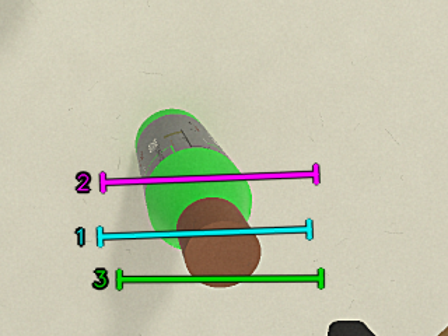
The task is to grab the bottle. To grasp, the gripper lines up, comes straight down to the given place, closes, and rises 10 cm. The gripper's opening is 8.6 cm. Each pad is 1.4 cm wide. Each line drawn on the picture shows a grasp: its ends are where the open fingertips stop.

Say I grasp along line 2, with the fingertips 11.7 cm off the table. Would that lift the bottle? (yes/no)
no
